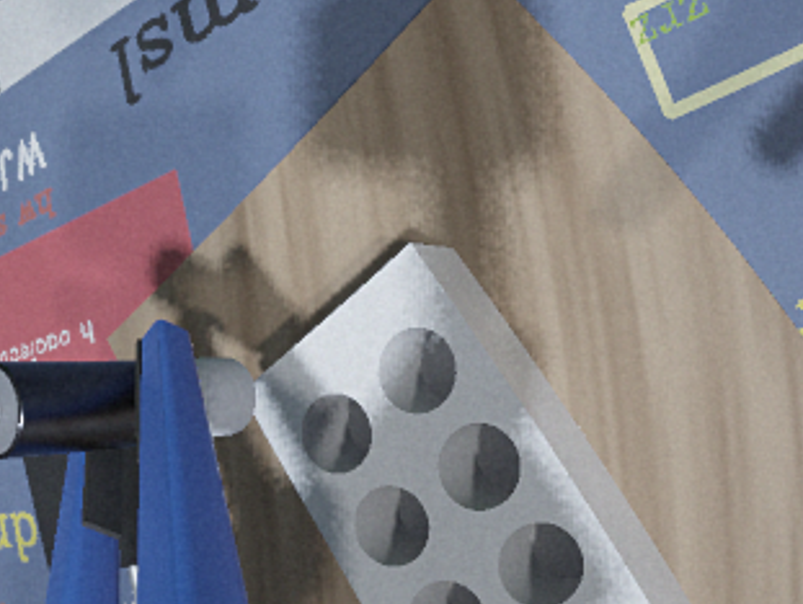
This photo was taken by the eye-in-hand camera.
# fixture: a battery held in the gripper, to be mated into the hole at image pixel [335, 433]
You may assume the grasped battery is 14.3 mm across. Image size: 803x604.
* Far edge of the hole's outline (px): (302, 439)
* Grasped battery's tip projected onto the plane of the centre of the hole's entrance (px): (310, 384)
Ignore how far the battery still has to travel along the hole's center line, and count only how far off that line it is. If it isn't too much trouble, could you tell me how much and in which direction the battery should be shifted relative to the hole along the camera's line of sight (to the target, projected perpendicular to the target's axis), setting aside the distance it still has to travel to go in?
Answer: 4.1 mm toward the camera
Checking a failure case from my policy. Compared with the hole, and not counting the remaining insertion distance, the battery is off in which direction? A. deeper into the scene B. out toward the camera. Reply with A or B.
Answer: A
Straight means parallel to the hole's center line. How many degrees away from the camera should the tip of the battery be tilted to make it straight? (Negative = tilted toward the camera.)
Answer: 4°
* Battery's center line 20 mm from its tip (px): (146, 402)
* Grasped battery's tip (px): (227, 395)
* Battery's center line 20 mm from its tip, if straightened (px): (152, 404)
